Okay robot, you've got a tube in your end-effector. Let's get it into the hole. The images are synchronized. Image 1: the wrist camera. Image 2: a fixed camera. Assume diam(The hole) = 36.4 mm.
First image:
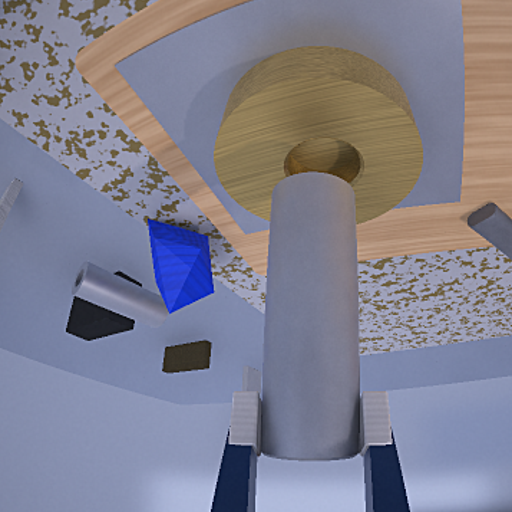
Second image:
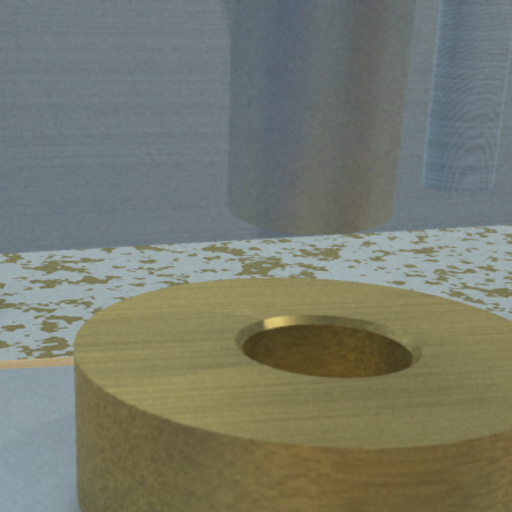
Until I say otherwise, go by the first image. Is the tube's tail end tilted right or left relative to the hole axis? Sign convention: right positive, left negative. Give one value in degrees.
-1
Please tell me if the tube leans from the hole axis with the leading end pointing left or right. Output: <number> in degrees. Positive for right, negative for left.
1
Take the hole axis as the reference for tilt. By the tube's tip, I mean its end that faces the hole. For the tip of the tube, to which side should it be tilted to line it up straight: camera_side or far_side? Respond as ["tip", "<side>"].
["tip", "far_side"]
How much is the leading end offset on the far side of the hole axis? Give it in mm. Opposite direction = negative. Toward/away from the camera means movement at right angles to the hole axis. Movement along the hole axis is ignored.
-8.9
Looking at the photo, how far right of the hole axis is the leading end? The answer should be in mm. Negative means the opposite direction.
-5.1
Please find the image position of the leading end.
(313, 197)
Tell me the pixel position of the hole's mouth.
(324, 168)
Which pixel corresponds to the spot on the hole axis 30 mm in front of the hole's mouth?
(325, 213)
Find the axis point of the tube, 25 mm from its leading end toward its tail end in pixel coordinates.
(312, 248)
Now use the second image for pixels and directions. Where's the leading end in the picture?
(309, 204)
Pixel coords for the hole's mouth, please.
(327, 343)
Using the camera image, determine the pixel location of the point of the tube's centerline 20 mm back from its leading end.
(315, 110)
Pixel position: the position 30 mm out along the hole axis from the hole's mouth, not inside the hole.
(338, 204)
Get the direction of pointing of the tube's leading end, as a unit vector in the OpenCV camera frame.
[0.00, 0.88, 0.48]
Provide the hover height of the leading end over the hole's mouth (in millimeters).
28.0
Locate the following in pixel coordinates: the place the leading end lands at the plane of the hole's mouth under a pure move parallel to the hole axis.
(301, 329)
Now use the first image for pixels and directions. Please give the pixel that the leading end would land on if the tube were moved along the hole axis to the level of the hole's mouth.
(313, 155)
